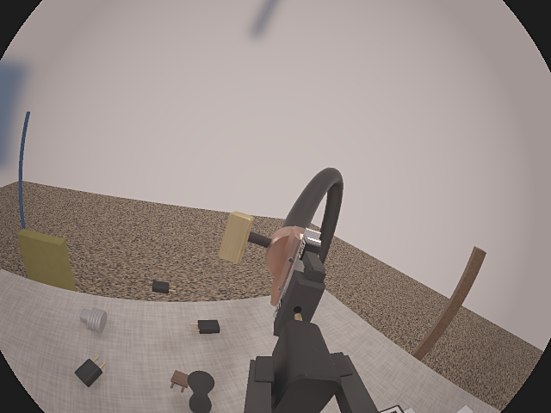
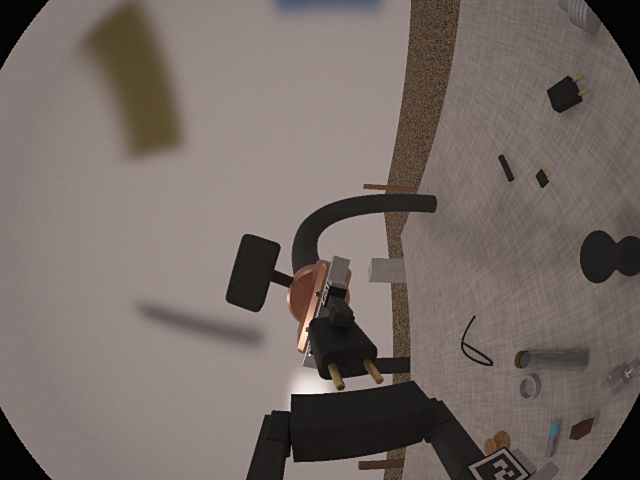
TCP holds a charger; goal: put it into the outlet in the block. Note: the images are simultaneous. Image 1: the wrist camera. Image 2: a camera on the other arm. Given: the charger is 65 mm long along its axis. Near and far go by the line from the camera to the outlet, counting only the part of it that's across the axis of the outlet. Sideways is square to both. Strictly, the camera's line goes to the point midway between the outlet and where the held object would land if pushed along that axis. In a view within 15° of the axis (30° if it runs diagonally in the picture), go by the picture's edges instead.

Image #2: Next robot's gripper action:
Tilt the charger's back end 3 degrees right and 4 degrees to the far side, pivoting on its leading end. Shift the charger 0.9 mm to the far side. Then slide it straight in.
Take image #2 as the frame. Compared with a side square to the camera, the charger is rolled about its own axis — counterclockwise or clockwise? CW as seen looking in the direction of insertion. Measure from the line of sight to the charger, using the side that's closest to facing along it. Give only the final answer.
counterclockwise
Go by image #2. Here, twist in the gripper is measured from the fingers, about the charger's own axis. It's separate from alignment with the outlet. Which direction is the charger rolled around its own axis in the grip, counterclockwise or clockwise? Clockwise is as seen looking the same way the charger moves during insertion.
clockwise
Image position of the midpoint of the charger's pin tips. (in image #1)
[292, 327]
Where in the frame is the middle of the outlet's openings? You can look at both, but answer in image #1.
[293, 320]
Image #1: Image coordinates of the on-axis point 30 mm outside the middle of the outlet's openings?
[297, 346]
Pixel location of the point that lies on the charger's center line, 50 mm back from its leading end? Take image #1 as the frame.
[300, 379]
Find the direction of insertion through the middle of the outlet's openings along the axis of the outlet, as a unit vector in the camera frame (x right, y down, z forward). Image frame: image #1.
[0.02, 0.02, 1.00]
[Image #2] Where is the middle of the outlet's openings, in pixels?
[366, 399]
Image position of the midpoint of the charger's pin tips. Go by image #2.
[361, 385]
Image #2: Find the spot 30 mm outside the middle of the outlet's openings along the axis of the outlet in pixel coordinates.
[351, 364]
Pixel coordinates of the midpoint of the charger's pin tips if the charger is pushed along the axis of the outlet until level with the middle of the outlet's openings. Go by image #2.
[366, 397]
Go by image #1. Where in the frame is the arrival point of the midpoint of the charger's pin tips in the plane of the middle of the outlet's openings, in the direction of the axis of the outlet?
[291, 319]
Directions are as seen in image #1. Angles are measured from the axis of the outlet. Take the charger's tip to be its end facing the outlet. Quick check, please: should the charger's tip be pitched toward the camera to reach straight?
Yes
